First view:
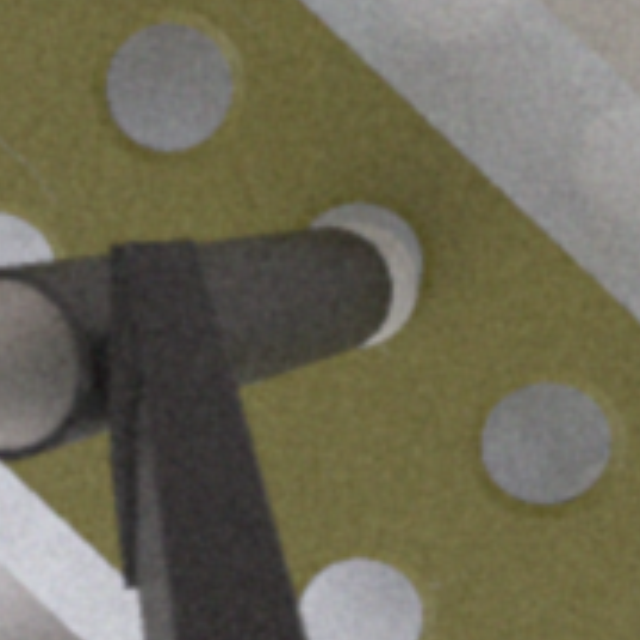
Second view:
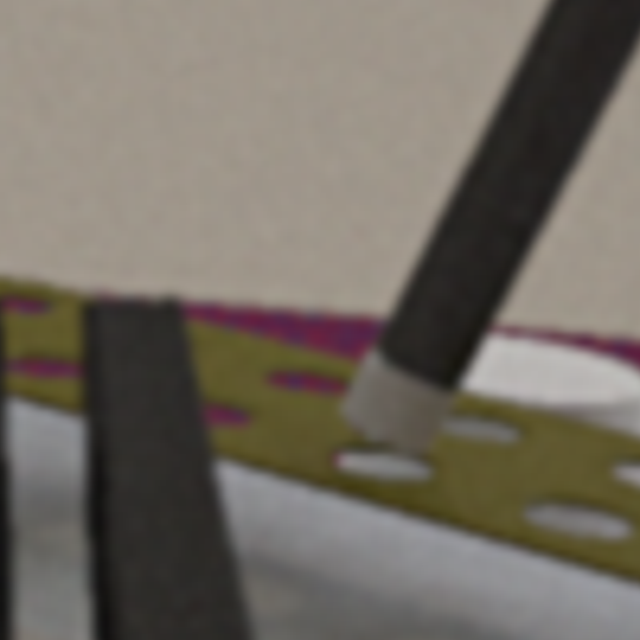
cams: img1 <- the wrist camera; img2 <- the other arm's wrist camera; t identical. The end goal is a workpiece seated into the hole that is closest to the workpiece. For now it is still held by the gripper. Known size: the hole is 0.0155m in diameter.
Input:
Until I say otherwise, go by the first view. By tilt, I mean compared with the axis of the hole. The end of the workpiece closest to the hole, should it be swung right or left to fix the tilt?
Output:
It should be swung left.

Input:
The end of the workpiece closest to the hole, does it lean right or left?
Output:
It leans right.

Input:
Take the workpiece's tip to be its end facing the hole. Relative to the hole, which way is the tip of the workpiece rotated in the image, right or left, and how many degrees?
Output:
Right, 17.3 degrees

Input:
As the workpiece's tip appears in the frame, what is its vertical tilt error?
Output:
Tip tilted down

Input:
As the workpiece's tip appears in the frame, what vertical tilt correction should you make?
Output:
Tip tilted up

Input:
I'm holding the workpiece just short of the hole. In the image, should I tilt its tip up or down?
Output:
Up

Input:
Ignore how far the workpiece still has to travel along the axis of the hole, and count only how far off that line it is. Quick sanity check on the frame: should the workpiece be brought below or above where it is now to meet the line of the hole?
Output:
Above

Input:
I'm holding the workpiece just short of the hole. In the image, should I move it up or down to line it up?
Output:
up
